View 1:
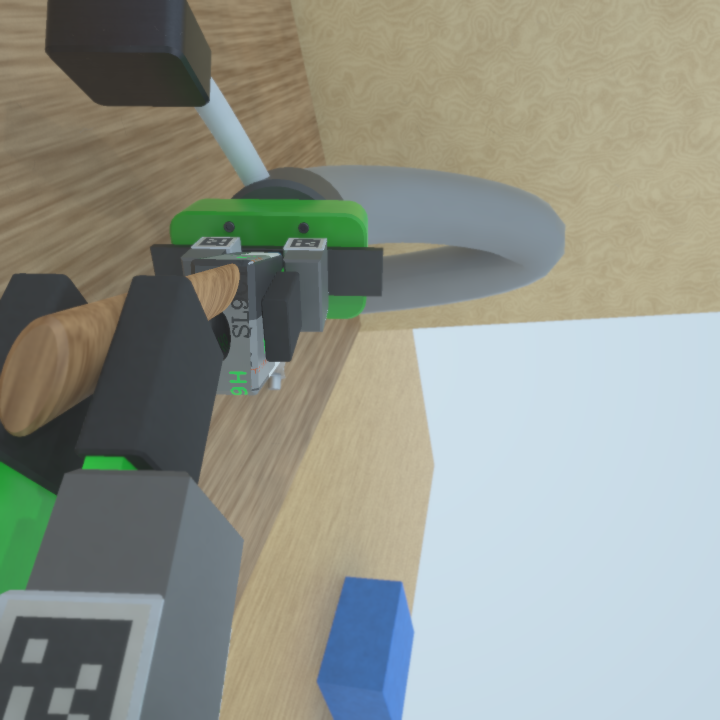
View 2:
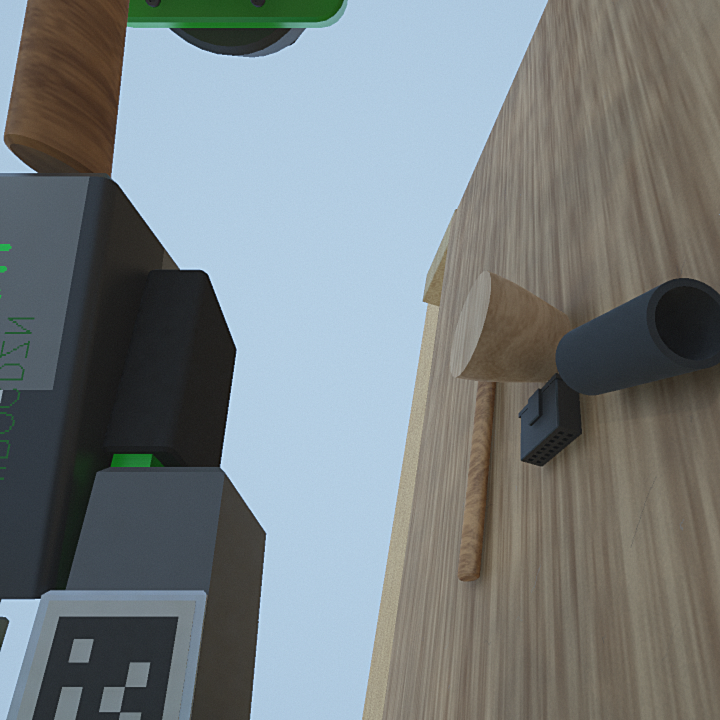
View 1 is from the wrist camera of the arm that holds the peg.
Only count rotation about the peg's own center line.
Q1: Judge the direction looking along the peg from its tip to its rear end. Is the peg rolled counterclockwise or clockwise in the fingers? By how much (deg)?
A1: counterclockwise, 25 deg
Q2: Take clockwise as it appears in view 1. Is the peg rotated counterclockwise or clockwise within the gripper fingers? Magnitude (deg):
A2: clockwise, 25 deg
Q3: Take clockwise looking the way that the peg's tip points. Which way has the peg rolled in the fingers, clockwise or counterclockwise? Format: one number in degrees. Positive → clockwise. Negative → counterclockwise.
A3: 25
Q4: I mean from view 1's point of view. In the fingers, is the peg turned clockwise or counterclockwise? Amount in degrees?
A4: clockwise, 25 deg
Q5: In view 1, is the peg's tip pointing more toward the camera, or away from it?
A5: away
